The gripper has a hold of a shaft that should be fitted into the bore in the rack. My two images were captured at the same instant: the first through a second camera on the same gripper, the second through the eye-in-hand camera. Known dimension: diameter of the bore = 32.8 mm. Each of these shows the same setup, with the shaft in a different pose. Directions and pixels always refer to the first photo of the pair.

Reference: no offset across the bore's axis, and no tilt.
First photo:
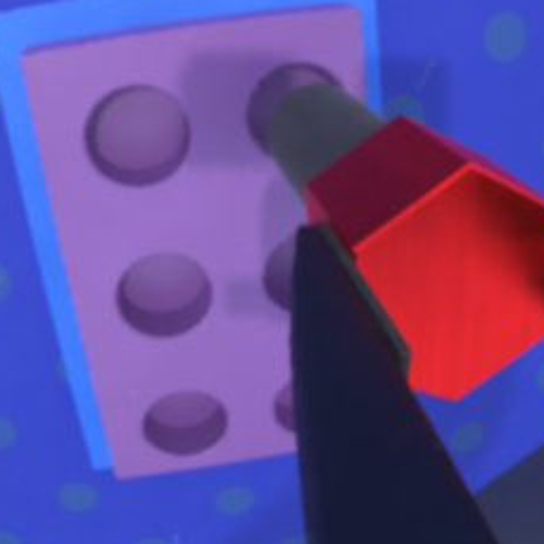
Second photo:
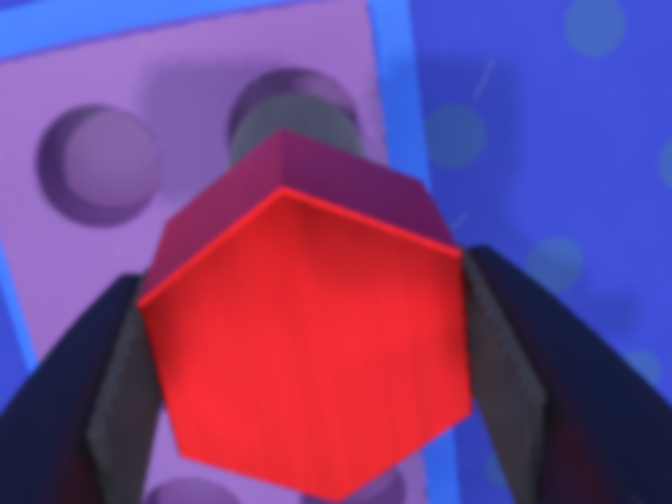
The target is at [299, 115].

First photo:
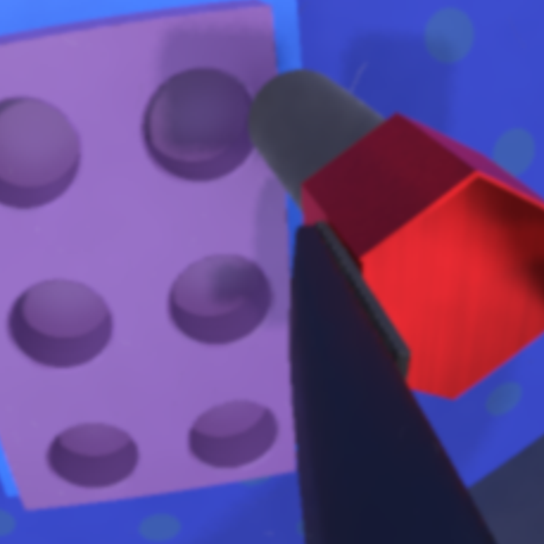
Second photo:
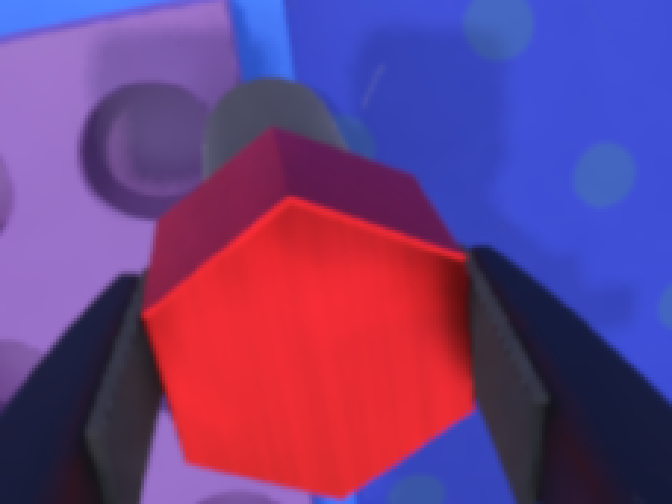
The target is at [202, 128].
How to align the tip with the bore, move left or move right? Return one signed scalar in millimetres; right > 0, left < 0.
-27.2
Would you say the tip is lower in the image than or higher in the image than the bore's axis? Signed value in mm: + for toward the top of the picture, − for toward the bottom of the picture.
2.7
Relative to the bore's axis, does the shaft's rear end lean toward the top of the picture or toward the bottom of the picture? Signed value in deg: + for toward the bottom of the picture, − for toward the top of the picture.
2

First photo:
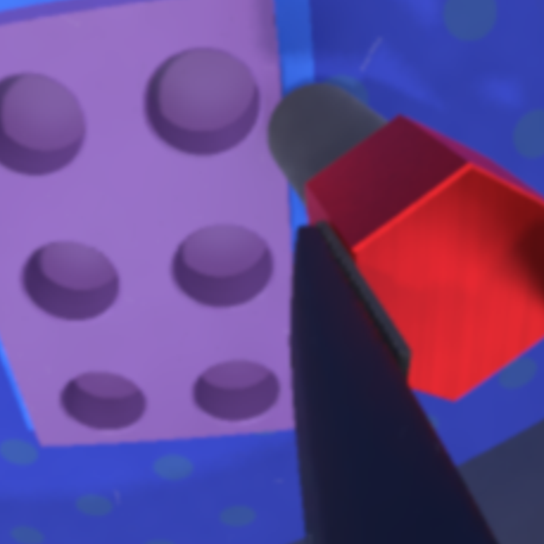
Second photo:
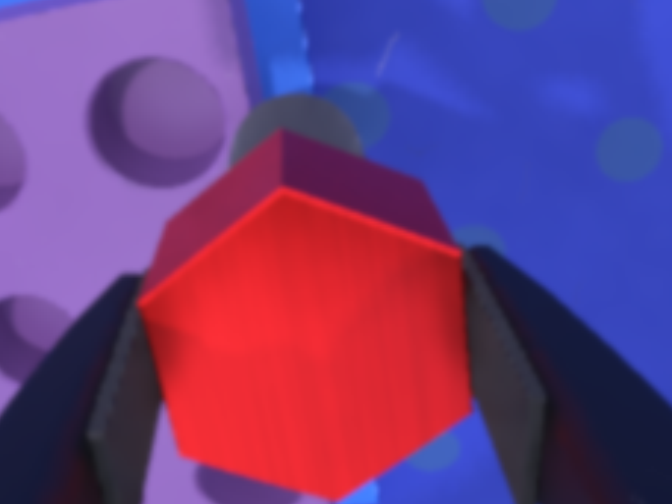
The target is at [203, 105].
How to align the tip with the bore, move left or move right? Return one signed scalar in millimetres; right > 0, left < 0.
-29.9
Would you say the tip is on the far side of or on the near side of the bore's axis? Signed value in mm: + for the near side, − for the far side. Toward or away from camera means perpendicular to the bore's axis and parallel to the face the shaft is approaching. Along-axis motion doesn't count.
-14.7
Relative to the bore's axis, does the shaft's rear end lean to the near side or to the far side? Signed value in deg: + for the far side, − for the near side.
-7
